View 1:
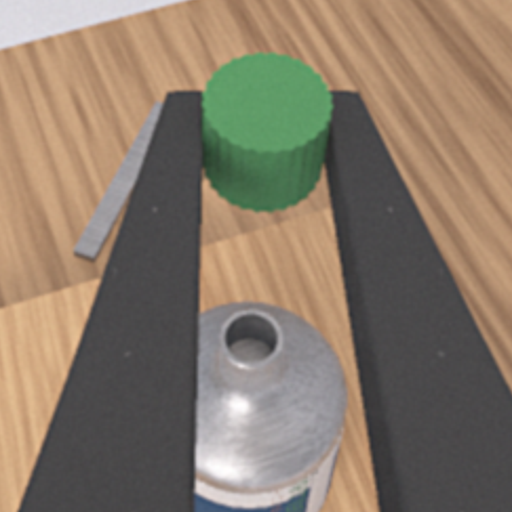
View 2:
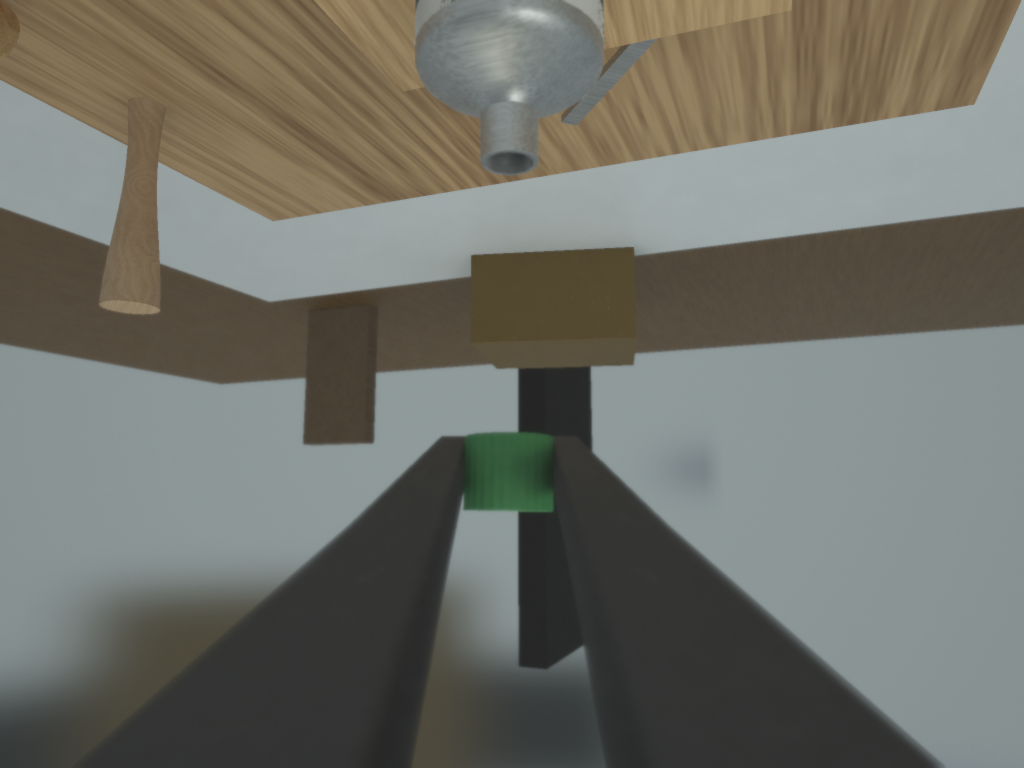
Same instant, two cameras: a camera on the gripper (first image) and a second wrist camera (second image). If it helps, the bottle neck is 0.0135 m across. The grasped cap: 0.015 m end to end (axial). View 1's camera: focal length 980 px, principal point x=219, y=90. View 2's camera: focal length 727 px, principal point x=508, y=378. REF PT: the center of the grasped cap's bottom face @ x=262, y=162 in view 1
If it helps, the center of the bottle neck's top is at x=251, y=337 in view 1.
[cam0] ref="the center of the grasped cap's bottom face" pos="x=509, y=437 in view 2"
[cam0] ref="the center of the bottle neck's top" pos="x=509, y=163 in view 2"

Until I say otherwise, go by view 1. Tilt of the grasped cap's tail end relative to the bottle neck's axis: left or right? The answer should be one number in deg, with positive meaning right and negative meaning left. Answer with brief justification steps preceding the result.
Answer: Leading end at x=262, y=162
10 mm back along its center line: x=265, y=123
If it were straight, that would be at x=264, y=121
The difference has a component of 0.9 px right
At about 6.73 px/mm, that's 0.9 / 6.73 = 0.1 mm
Its tail end leans asin(0.1 / 10) = 1° that way, so its leading end points left
So: 1

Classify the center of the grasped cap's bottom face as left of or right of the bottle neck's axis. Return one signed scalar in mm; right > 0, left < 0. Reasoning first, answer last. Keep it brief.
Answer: Leading end at x=262, y=162, bottle neck at x=251, y=337
Gap along the axis ≈ 63.6 mm
Pushed straight on, it lands at x=252, y=352
Its miss has a component of 1.6 px right
Scale that way ≈ 4.86 px/mm
Offset = 1.6 / 4.86 = 0.3 mm
So: 0.3
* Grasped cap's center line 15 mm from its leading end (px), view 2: x=508, y=508
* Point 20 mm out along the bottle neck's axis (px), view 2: x=509, y=246
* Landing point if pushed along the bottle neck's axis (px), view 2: x=509, y=156
